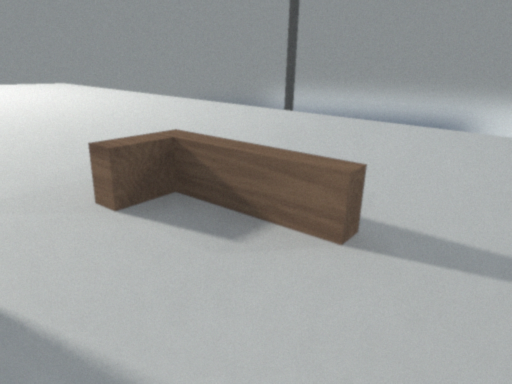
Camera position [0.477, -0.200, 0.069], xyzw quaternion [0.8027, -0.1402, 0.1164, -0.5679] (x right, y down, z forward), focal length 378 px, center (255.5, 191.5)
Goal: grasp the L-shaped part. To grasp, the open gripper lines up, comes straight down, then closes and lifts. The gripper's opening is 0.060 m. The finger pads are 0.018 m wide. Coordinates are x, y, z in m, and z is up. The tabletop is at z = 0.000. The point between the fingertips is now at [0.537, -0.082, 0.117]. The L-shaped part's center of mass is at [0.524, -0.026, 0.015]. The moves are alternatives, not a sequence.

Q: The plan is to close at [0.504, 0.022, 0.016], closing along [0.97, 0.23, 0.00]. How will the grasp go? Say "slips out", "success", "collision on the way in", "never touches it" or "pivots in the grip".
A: slips out

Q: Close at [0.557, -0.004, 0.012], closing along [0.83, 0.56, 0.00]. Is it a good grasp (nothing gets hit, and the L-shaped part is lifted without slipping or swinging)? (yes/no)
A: no

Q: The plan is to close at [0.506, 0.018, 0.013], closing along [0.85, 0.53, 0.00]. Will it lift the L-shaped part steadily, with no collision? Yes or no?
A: No

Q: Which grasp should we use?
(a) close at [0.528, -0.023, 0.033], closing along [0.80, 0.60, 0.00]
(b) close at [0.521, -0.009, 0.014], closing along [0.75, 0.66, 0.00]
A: (b)

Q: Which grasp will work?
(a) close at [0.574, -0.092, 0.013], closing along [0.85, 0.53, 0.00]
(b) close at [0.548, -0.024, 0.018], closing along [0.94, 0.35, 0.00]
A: (b)

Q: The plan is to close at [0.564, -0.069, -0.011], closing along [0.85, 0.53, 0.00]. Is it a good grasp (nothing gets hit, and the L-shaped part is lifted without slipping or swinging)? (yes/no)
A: no
